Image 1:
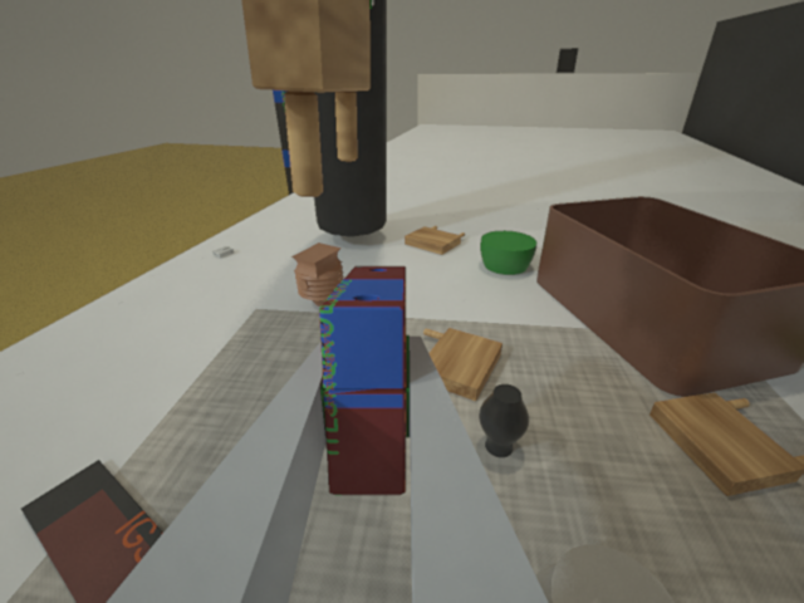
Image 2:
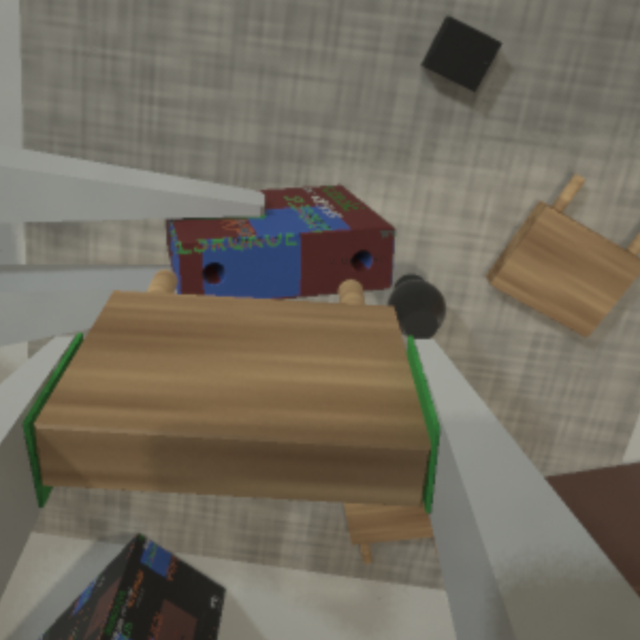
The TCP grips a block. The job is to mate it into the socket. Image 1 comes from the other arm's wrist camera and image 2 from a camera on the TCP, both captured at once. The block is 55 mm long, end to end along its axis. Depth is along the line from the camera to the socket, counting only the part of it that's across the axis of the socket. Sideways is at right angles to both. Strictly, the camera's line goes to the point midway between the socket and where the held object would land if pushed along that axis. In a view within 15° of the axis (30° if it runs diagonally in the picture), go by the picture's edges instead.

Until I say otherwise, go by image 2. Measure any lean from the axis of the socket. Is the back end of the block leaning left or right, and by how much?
Left, 14°
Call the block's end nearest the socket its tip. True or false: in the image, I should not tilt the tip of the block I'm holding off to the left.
False
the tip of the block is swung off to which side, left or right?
right
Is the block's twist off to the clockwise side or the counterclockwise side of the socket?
clockwise
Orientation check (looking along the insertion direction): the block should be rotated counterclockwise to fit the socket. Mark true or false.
True
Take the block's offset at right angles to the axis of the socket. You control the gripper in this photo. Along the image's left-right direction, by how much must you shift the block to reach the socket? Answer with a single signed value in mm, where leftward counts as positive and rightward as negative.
-8 mm
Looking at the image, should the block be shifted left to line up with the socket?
No
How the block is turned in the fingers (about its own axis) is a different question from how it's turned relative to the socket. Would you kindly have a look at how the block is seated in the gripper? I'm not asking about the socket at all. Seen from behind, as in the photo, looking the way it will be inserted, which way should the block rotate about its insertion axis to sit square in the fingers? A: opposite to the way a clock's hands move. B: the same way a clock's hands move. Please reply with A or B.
A
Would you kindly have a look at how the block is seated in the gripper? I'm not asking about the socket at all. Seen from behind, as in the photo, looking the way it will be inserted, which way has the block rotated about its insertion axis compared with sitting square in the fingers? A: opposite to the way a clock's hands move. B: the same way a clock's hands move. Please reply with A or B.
B
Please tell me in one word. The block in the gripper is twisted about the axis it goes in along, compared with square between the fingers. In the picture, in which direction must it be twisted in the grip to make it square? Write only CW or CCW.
CCW
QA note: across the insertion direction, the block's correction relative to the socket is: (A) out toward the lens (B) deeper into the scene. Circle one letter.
B
